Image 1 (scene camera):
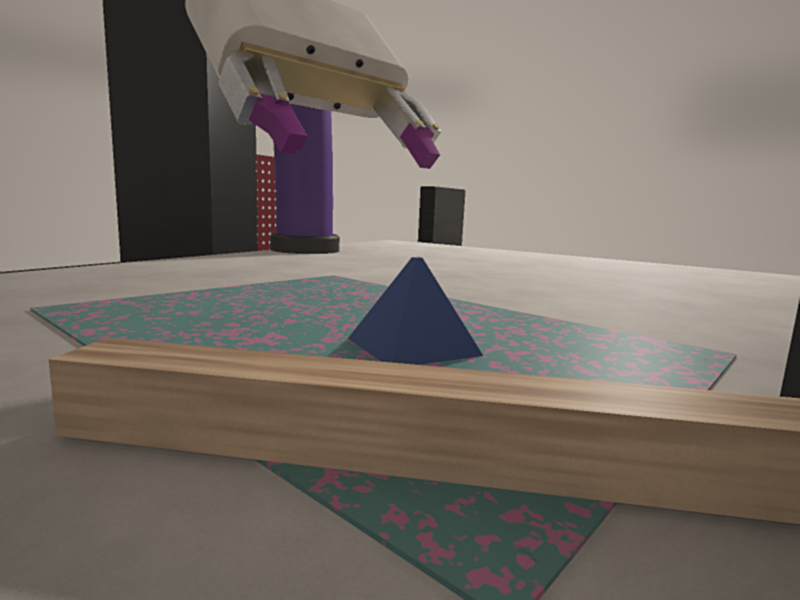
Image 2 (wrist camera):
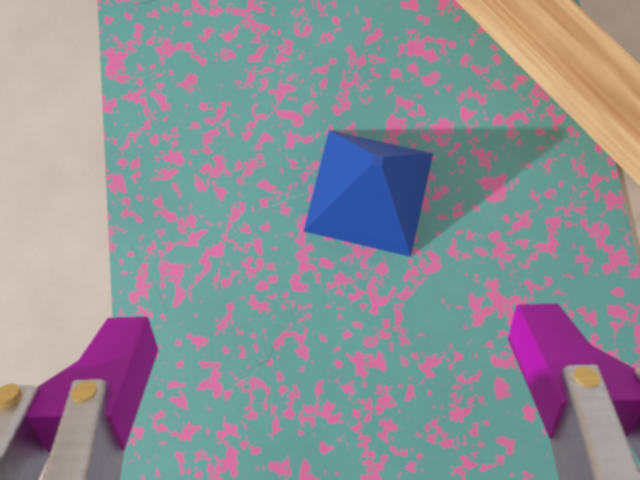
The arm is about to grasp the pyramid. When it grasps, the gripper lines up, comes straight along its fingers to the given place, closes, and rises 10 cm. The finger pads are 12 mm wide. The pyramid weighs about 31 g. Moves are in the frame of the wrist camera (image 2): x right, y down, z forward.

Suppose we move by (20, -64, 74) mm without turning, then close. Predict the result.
It slips out of the fingers as they lift.
